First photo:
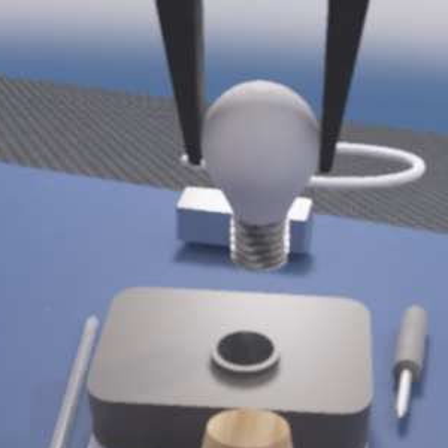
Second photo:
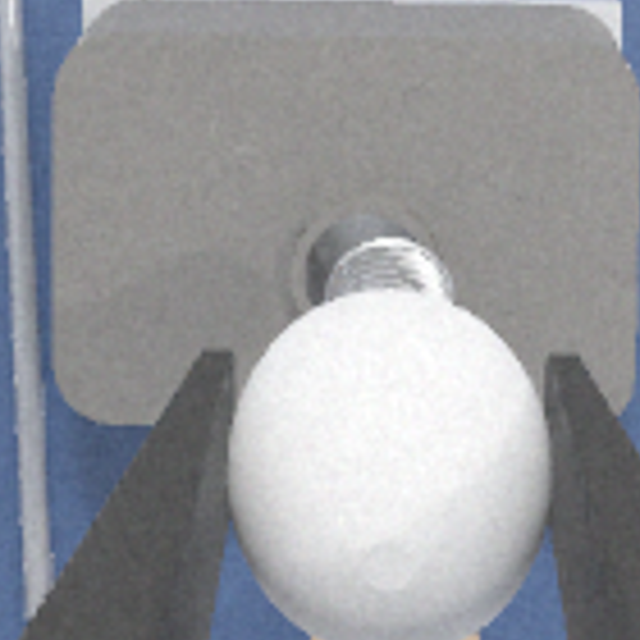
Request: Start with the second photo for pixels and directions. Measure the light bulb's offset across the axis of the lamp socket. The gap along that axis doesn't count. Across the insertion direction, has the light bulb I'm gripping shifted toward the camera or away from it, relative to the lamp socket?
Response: It has shifted toward the camera.
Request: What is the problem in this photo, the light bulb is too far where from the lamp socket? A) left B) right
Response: B
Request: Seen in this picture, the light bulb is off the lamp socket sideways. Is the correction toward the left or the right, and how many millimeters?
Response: Toward the left, 3.3 mm
